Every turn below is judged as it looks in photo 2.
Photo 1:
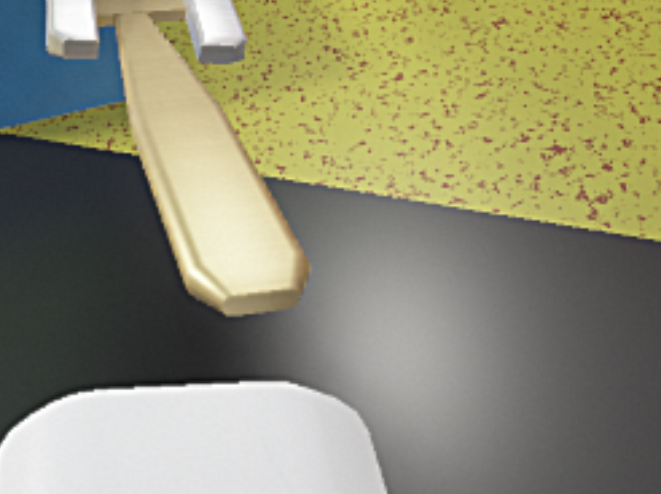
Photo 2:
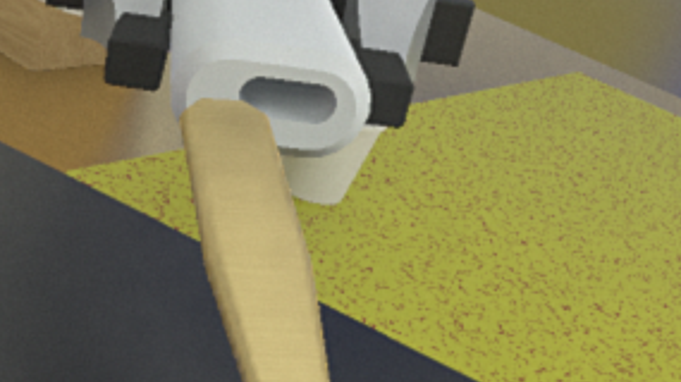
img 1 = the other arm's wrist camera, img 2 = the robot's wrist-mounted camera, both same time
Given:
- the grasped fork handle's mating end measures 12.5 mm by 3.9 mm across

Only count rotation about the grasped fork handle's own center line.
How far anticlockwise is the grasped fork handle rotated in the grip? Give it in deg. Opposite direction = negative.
-5
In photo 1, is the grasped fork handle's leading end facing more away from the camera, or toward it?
toward
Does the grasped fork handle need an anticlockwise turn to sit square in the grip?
yes
